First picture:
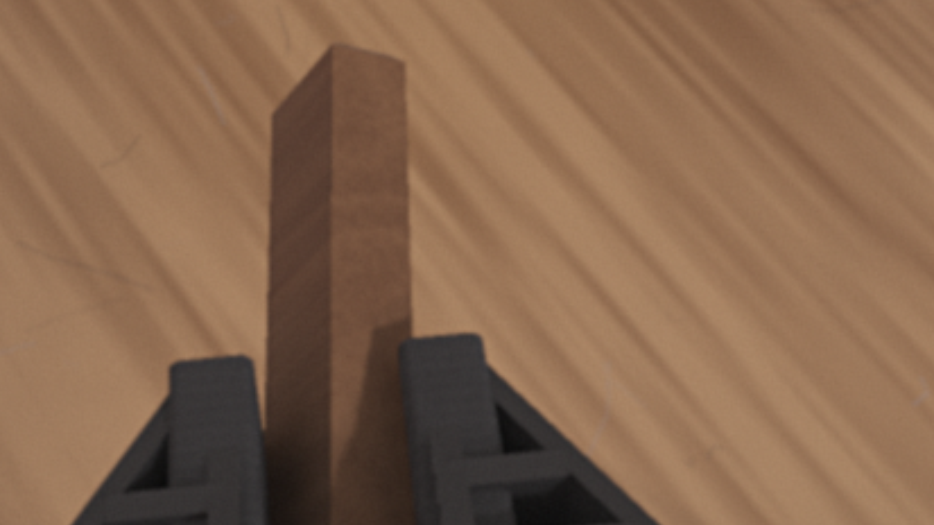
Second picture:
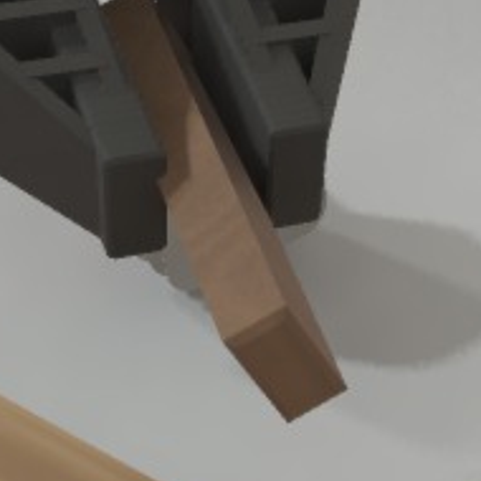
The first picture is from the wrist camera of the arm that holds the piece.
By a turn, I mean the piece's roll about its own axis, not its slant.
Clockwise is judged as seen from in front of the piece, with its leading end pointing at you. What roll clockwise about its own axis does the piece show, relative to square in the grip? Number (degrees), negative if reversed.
-27
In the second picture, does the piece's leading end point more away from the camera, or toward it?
toward
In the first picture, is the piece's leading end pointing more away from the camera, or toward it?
away
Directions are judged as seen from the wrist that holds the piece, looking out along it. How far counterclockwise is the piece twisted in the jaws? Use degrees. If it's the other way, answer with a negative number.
-27
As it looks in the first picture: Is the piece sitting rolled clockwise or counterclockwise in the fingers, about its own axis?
clockwise
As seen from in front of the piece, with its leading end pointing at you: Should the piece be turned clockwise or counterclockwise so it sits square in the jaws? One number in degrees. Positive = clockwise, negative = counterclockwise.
27
